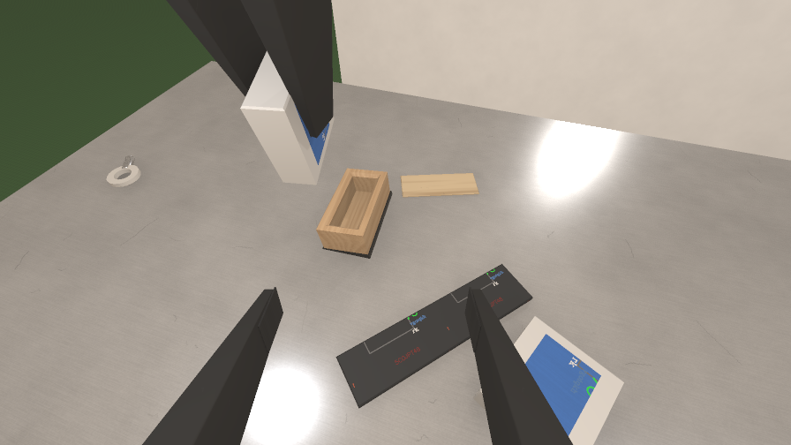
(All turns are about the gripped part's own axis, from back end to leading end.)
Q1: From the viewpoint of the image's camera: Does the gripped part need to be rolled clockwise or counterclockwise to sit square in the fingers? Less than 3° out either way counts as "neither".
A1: clockwise
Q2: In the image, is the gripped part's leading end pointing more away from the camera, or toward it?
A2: away
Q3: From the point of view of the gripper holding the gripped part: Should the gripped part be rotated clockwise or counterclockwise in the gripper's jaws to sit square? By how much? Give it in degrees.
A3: clockwise, 19.7°
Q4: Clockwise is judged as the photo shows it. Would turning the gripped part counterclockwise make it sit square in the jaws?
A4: no
